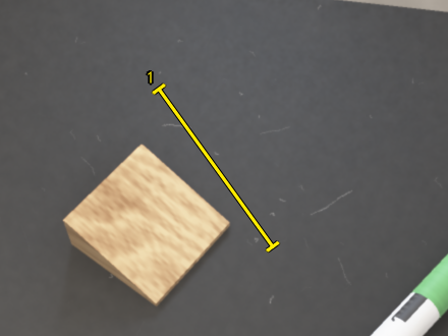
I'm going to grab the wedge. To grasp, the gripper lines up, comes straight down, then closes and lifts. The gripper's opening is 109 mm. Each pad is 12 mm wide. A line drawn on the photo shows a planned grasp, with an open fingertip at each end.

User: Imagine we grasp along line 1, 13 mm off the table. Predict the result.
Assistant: The fingers miss it, and close on air.
